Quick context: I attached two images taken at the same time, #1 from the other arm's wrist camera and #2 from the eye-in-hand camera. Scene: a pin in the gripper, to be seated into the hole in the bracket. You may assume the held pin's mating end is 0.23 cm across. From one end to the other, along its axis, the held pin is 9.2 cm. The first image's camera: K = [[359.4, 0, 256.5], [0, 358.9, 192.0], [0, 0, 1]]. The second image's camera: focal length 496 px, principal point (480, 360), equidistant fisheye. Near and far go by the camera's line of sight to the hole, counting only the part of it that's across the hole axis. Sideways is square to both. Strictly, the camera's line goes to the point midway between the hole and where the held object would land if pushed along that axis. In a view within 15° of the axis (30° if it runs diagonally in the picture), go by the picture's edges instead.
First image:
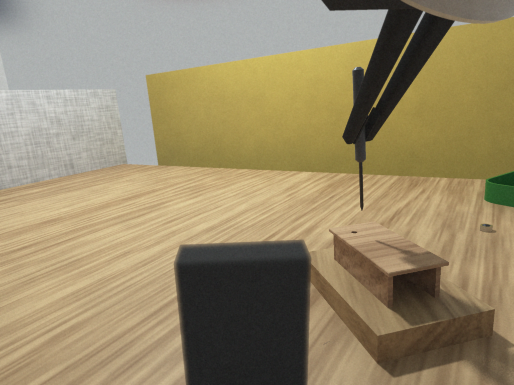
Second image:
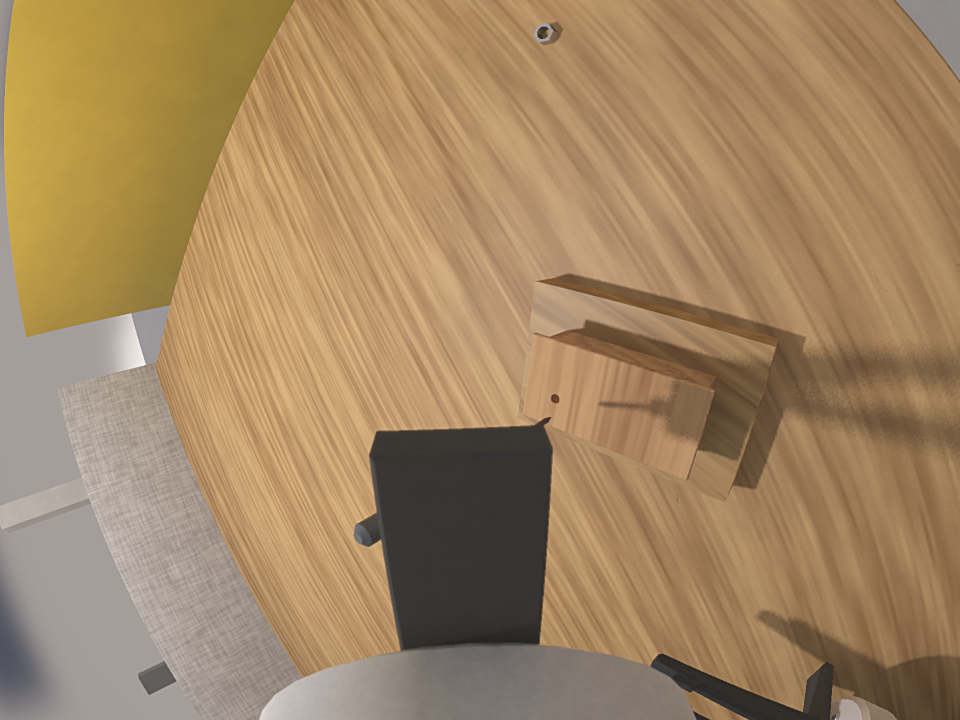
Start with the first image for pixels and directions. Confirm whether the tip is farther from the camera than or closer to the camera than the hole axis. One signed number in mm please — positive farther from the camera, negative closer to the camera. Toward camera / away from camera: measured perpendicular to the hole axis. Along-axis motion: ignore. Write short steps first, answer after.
The first image: tip at (361, 211), hole at (354, 232)
The second image: tip at (551, 417), hole at (555, 399)
Let g be the gap along the axis, d the offset away from the first image's camera, and s the offset to the right in the first image
s ≈ 5.1 mm
In the first image it looks 14.1 mm out along the axis: 0.94 g + 0.35 d = 14.1
In the second image it looks 5.2 mm across the axis (down is positive): -0.96 d - 0.29 s = 5.2
Solving: g = 17.6 mm, d = -7.0 mm
Final answer: -7.0
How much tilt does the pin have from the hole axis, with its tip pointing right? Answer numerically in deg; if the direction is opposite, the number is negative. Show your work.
Tip at (361, 211)
50 mm back along its center line: (359, 136)
If it were straight, that would be at (361, 135)
The difference has a component of 1.8 px left
At about 1.64 px/mm, that's 1.8 / 1.64 = 1.1 mm
Its rear end leans asin(1.1 / 50) = 1° that way, so its tip points right
Final answer: 1
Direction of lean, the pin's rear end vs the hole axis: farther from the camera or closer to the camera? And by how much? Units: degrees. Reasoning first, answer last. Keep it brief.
If it were straight, the pin would be seen about 73° from end-on
It's seen about 72° from end-on
Its rear end leans 73 - 72 = 1° closer to the camera, so its tip points farther from the camera
Final answer: closer, 1°
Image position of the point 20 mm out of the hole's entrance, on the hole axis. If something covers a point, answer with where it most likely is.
(354, 204)
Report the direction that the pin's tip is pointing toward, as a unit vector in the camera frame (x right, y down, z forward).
[0.10, 0.96, 0.25]
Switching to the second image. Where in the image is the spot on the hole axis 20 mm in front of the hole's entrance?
(528, 414)
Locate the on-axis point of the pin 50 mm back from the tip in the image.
(465, 472)
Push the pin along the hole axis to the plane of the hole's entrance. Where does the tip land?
(573, 403)
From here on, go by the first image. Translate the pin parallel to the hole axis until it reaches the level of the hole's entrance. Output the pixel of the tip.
(362, 235)
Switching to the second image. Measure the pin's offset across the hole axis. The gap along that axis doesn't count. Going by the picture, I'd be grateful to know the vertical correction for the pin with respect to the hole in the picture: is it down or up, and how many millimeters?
Up, 5.4 mm
